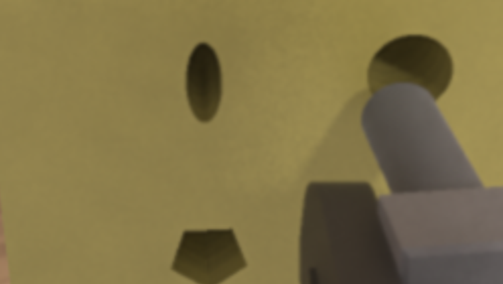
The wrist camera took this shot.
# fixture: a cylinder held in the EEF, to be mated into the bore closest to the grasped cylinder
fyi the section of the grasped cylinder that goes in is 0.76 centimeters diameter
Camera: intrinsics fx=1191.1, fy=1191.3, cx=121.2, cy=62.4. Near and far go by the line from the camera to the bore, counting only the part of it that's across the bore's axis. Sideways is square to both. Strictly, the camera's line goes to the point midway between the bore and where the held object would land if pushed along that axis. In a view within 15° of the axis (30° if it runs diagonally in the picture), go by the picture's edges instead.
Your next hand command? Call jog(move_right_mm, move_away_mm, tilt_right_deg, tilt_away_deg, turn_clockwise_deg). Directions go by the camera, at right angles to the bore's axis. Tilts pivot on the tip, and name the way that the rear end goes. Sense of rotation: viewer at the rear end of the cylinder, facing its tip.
jog(2.8, -1.8, -2, -1, 0)
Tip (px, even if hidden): (397, 114)
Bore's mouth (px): (410, 73)
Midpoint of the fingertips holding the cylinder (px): (456, 215)
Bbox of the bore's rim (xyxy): [367, 34, 453, 110]
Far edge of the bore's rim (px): (424, 106)
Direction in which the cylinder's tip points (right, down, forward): [-0.04, -0.45, 0.89]
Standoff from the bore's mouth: 3 mm
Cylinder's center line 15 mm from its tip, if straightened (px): (432, 196)
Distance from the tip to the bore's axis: 3 mm
